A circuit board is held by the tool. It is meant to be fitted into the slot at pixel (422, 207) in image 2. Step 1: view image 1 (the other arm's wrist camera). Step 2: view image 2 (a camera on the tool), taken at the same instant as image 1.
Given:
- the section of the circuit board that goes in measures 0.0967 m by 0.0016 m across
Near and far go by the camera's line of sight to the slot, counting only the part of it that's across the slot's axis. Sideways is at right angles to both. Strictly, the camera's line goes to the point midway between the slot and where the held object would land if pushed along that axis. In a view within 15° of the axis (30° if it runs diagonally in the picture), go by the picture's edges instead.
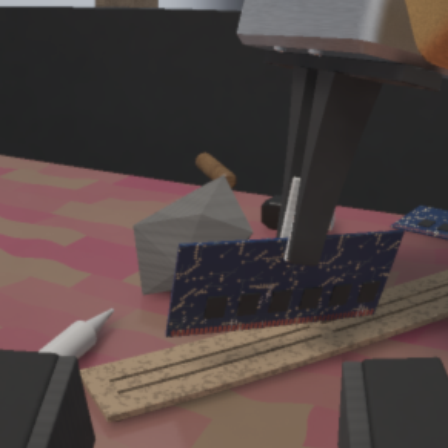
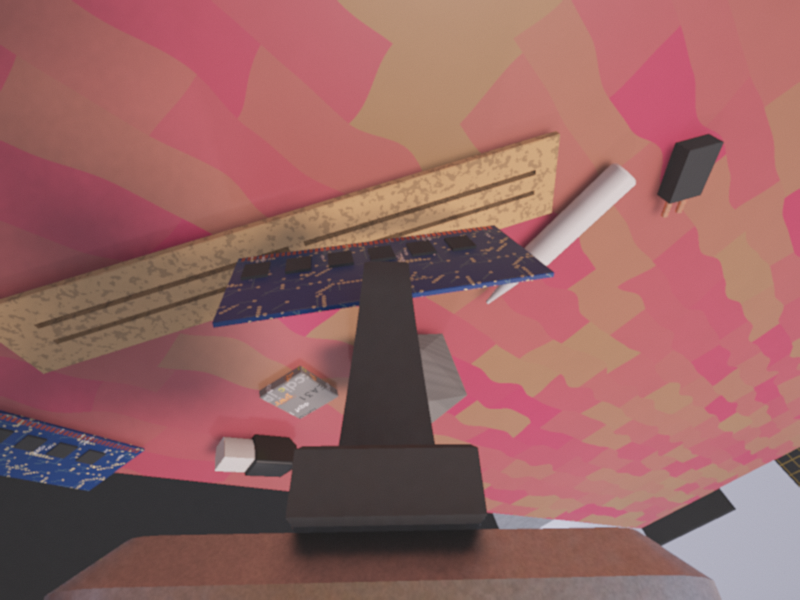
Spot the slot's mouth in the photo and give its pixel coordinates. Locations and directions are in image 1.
(226, 363)
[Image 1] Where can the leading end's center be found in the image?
(275, 325)
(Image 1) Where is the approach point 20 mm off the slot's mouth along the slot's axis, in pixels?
(225, 321)
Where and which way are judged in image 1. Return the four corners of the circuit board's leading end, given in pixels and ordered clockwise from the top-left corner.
(171, 334), (367, 313), (369, 315), (171, 337)
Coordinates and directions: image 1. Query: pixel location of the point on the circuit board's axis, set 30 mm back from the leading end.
(289, 273)
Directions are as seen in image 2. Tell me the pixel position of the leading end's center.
(371, 242)
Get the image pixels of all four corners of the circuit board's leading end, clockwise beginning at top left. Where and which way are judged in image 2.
(245, 257), (487, 225), (487, 229), (246, 261)
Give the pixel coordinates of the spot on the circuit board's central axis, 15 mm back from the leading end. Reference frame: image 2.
(376, 256)
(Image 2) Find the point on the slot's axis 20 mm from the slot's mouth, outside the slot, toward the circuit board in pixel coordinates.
(439, 236)
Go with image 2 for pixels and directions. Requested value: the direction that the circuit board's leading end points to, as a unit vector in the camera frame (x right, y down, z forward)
[-0.18, -0.44, 0.88]
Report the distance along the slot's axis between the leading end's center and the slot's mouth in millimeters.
12 mm
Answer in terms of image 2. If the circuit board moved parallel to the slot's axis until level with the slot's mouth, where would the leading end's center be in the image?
(364, 225)
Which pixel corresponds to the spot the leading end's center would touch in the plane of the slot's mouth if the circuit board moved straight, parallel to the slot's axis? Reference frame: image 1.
(275, 349)
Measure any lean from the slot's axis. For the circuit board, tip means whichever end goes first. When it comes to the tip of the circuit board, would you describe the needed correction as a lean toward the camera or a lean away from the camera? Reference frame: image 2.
Toward
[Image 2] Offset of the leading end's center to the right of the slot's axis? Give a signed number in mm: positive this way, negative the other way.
-24
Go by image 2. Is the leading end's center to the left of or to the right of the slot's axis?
Left
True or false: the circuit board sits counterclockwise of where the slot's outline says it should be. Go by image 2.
False.
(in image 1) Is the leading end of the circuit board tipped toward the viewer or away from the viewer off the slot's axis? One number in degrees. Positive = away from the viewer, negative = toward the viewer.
15
